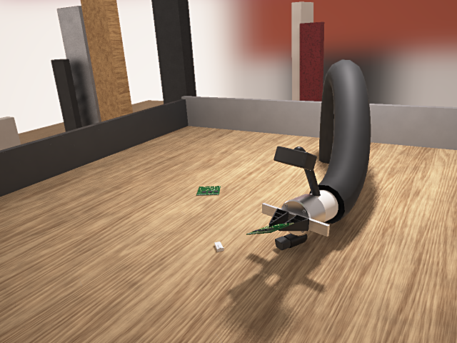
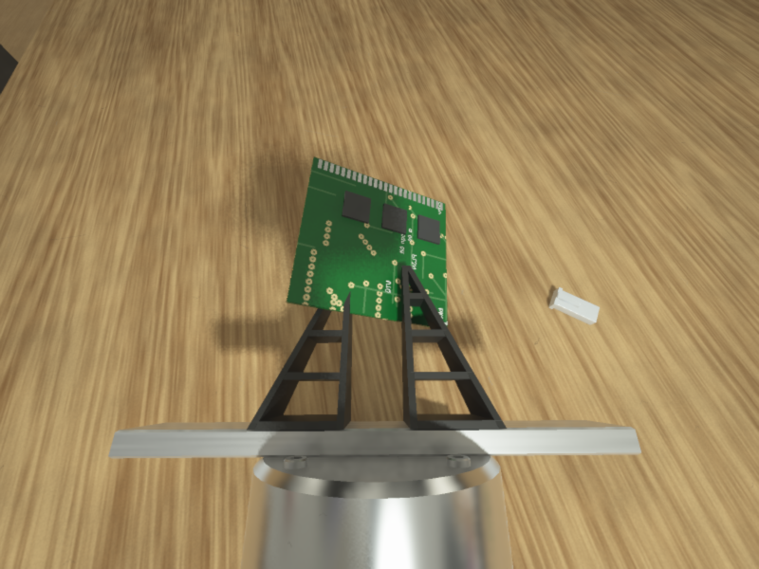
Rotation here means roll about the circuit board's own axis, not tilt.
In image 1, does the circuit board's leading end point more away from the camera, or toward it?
toward
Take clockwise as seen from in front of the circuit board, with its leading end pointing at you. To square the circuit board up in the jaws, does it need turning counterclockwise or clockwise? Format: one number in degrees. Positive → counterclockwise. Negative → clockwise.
-23
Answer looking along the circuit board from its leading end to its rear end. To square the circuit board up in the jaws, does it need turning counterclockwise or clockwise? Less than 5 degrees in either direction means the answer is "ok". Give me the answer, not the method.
clockwise
